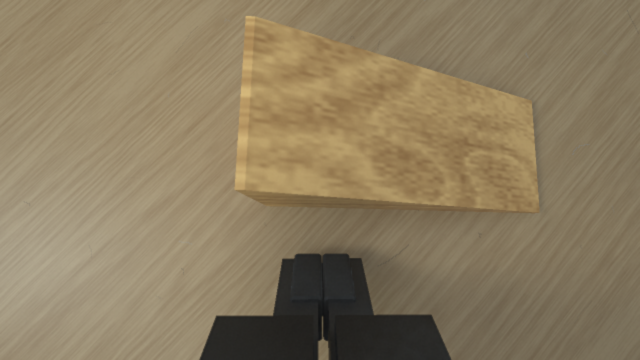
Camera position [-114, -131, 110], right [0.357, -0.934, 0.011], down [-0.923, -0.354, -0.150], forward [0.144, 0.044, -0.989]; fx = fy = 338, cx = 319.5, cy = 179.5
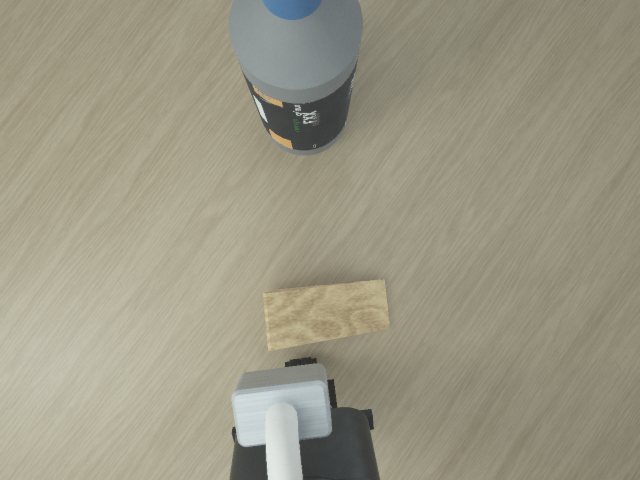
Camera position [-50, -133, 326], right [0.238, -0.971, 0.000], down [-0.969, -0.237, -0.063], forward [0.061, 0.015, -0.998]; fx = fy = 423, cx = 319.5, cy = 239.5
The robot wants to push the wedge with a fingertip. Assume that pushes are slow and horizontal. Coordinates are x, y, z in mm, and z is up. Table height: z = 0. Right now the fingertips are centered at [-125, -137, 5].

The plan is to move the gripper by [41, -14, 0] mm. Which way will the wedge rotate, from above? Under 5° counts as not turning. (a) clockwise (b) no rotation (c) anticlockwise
c

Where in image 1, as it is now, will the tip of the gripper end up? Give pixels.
[409, 165]

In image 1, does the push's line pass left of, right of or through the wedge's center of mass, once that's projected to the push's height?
Right of it
